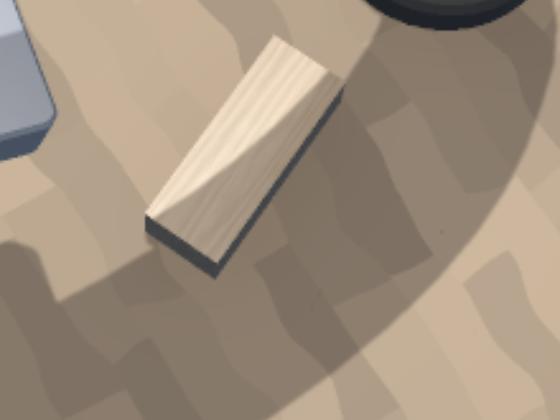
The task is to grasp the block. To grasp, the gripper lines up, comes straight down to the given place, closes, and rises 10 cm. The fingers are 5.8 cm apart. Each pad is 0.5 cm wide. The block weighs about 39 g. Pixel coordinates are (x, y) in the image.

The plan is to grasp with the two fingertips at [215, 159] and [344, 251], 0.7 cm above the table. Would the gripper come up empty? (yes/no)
yes
